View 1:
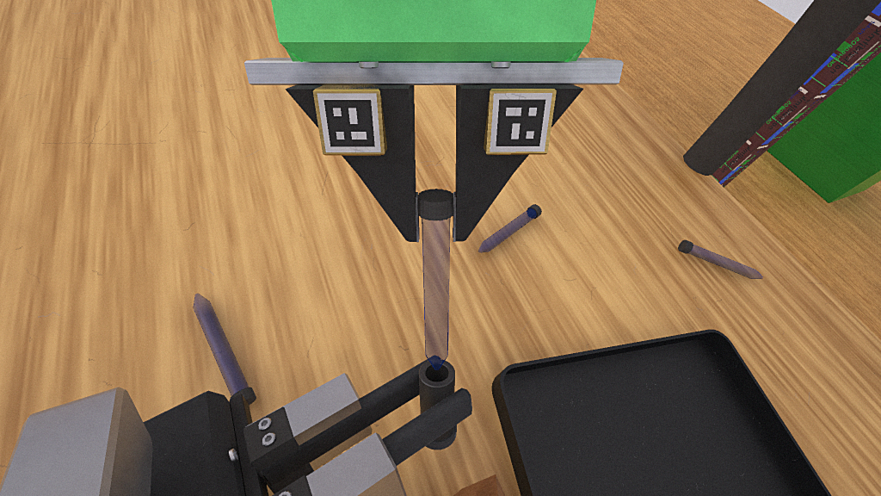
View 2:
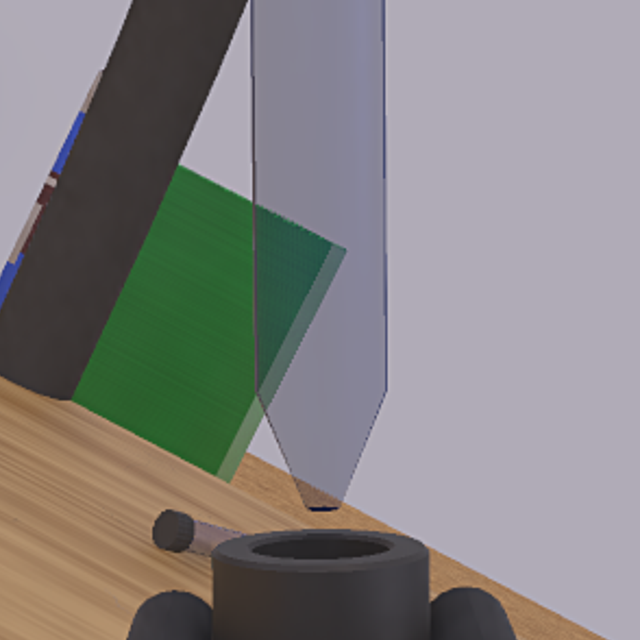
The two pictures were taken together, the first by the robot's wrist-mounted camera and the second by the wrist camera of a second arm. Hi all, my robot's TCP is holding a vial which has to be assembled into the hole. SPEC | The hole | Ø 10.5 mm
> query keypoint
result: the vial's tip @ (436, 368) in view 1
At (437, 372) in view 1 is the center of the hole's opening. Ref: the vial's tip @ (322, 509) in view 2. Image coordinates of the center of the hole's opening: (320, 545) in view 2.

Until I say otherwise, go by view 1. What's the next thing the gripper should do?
It's lined up and straight, so push it straight in.
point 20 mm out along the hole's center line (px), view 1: (436, 338)
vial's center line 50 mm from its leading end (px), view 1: (436, 273)
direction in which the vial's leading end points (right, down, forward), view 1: [0.00, 0.87, 0.49]
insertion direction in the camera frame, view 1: [0.00, 0.87, 0.49]
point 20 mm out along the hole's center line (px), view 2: (317, 278)
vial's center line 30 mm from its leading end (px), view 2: (318, 104)
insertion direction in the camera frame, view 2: [0.01, 1.00, 0.05]
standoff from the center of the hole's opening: 3 mm
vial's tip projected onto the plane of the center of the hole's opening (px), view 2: (323, 546)
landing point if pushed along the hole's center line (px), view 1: (436, 372)

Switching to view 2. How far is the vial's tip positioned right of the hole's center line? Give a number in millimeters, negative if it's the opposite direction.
0
